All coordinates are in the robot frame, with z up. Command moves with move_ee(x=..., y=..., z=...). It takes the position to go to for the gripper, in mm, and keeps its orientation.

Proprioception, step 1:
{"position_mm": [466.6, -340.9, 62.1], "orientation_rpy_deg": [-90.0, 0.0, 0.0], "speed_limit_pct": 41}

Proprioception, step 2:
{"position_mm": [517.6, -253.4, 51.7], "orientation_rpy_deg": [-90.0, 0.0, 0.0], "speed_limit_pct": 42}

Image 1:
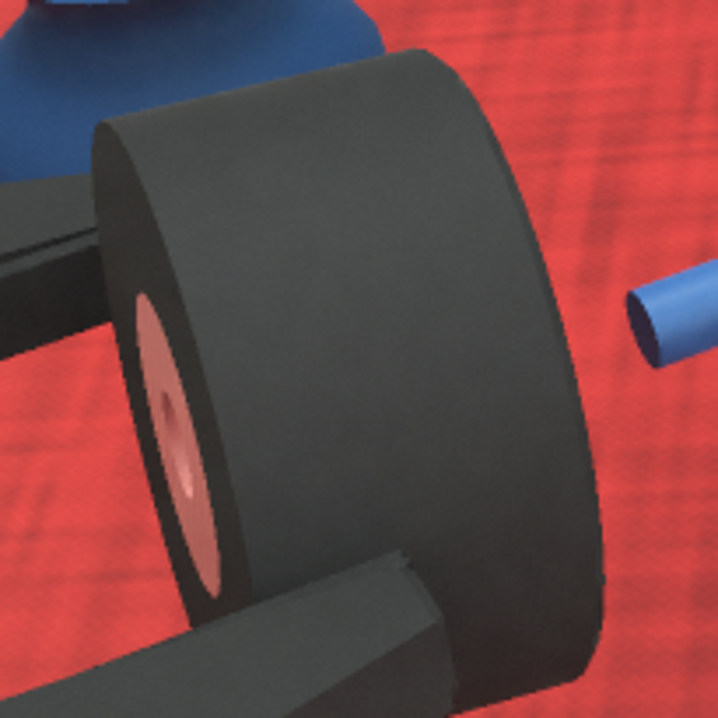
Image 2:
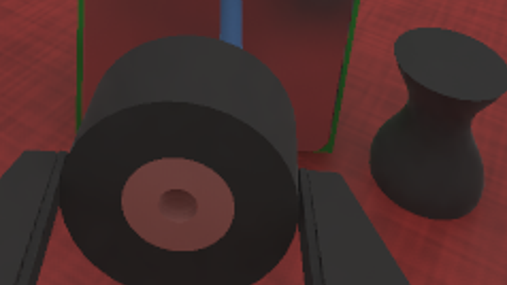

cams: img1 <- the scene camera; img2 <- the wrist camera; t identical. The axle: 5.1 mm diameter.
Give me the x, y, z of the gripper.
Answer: [517.6, -253.4, 51.7]
